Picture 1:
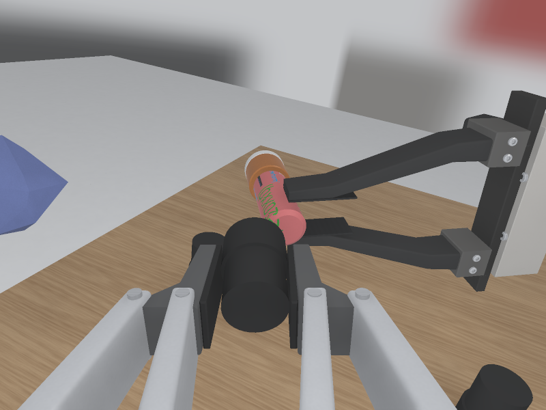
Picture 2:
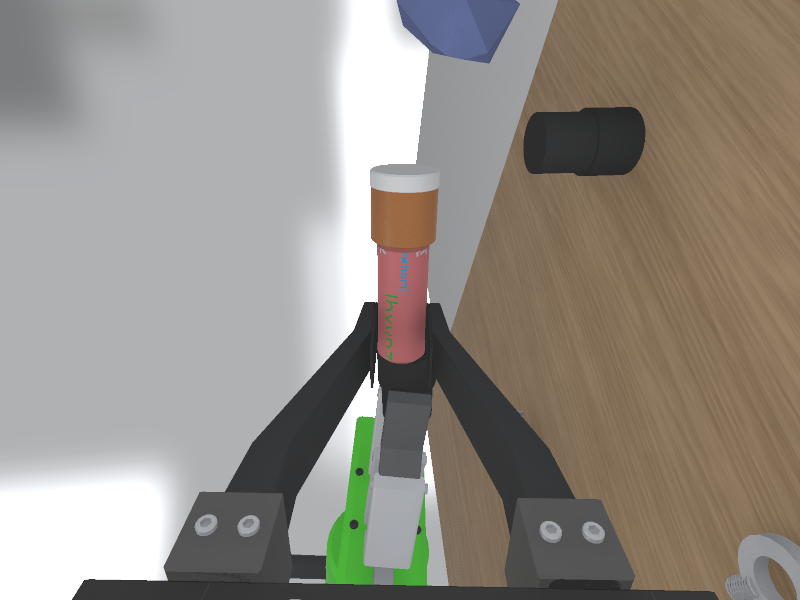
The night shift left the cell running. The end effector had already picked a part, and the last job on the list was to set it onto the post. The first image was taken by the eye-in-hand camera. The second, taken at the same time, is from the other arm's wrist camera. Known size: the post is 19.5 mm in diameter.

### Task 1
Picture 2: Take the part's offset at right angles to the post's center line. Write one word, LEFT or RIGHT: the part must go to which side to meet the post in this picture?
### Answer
LEFT

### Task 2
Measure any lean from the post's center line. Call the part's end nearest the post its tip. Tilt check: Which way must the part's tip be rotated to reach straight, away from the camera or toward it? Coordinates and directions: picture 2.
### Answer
The tip must be rotated 6° away from the camera.

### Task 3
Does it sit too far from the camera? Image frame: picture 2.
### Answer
Yes.

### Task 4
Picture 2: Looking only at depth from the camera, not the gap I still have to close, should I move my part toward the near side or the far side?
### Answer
Toward the near side.
